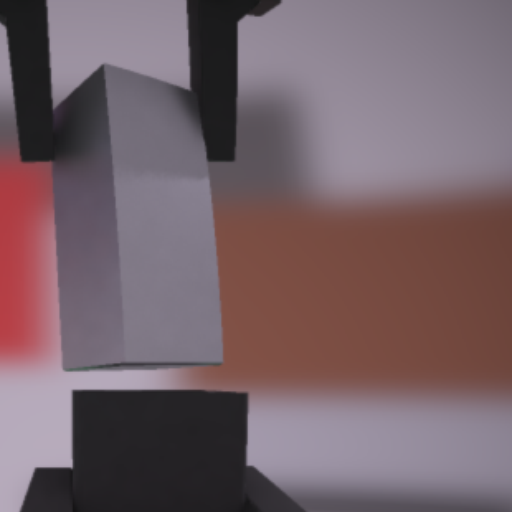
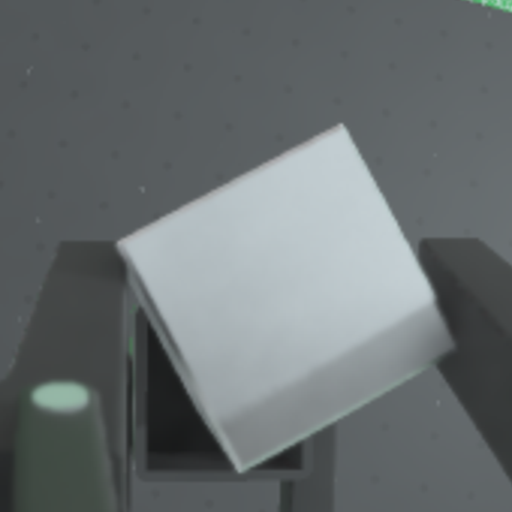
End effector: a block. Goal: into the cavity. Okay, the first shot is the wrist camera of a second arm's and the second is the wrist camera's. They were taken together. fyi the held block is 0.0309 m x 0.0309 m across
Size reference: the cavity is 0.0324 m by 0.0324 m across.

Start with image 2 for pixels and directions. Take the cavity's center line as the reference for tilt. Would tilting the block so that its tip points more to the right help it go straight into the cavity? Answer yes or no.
no
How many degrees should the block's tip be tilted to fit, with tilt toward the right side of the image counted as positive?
-2°
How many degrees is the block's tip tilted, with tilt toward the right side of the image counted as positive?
2°
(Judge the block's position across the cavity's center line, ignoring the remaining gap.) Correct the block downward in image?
Yes
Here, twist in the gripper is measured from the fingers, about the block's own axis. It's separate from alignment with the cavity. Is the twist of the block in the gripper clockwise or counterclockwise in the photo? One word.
counterclockwise
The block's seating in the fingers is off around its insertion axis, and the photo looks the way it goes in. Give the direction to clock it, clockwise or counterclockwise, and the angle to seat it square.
clockwise, 28°
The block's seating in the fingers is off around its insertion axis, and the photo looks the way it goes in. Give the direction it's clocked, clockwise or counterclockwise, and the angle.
counterclockwise, 28°
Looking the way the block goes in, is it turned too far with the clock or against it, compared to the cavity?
Against it
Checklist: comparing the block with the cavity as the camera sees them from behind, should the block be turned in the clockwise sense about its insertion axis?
Yes
